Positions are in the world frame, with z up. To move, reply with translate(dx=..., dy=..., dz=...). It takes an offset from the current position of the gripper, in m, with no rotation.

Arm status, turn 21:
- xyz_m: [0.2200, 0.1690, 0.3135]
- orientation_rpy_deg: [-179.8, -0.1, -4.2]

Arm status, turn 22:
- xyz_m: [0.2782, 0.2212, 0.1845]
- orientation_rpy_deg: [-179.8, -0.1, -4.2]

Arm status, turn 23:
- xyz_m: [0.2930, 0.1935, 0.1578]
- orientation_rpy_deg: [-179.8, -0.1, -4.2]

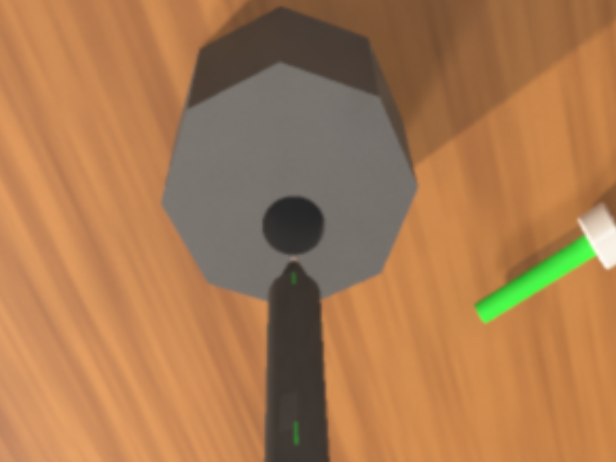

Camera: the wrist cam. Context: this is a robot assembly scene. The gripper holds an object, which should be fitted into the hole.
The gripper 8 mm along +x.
translate(dx=0.0080, dy=0.0000, dz=0.0000)
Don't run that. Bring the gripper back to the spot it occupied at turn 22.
translate(dx=-0.0148, dy=0.0277, dz=0.0267)
